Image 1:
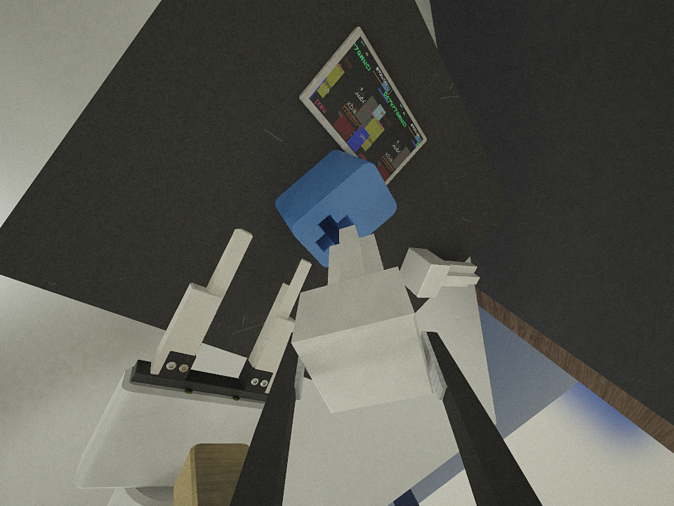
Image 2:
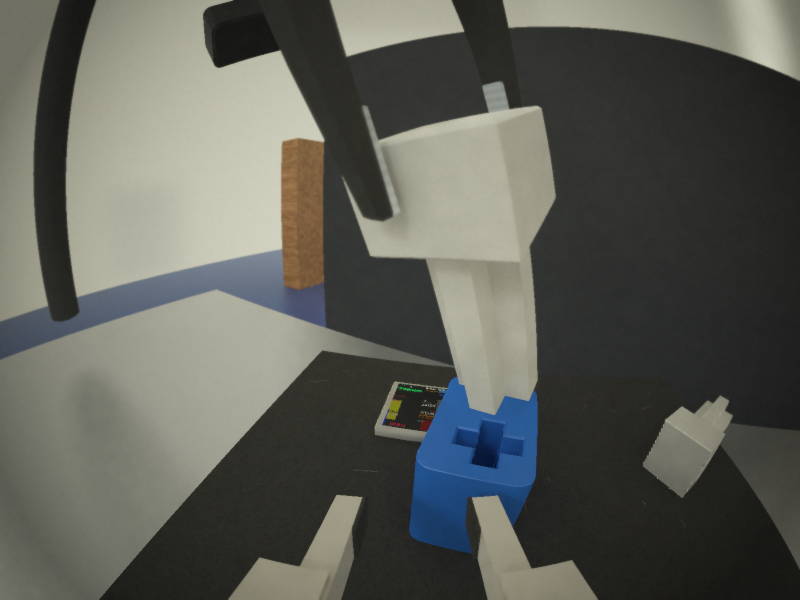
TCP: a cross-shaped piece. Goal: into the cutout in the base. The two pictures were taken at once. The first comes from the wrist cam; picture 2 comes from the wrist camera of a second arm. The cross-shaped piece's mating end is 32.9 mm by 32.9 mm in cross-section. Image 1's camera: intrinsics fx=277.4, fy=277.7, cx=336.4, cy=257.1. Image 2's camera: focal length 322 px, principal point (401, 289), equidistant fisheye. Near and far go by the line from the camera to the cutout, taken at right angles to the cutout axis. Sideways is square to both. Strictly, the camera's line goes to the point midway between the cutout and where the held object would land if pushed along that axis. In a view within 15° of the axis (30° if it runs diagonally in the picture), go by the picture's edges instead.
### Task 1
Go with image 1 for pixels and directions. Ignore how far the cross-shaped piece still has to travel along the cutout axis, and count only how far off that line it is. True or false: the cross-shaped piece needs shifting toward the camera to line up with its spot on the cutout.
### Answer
False
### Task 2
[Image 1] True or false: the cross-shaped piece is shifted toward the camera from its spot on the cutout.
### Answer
True
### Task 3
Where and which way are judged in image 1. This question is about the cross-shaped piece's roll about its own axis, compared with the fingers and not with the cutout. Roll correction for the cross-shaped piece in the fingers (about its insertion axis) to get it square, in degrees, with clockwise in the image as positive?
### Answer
18°
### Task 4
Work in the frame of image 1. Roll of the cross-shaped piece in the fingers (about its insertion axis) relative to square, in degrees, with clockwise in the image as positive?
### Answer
-18°
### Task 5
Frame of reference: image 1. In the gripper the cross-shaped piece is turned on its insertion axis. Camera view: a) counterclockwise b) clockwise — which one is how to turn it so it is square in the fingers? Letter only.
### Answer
b
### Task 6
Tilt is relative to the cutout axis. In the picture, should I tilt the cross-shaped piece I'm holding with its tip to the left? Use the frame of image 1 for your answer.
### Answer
Yes
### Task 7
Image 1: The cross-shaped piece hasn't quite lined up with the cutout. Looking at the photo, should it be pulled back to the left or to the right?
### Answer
It should be pulled back to the left.
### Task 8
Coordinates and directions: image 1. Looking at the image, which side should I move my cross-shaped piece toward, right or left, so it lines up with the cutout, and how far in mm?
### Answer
Left, 2.9 mm
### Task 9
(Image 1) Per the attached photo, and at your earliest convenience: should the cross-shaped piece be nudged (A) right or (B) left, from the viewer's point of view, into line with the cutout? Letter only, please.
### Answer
B
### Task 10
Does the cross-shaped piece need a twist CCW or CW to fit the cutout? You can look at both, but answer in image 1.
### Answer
It needs a 17° twist CCW.
